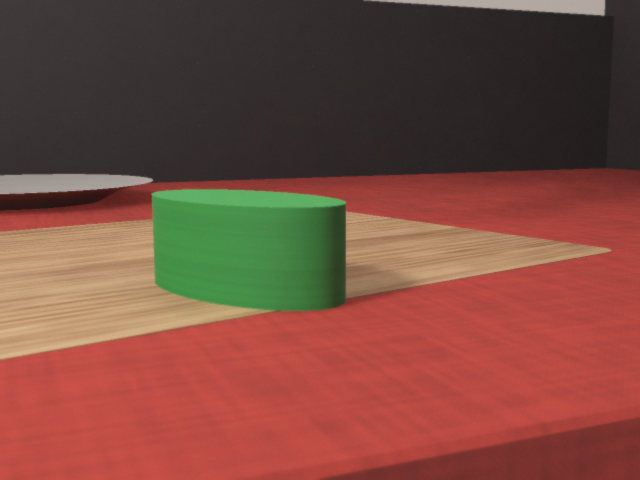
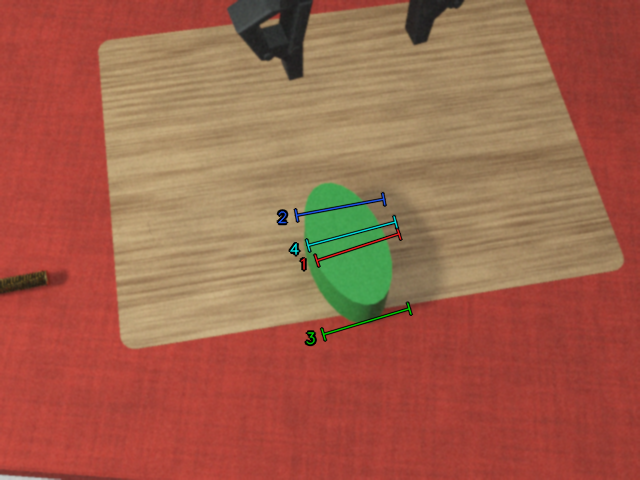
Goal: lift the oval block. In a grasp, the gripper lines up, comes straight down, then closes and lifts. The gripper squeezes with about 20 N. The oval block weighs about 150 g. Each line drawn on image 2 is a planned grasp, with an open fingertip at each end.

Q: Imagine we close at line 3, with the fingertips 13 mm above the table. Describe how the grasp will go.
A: It slips out as the fingers close.
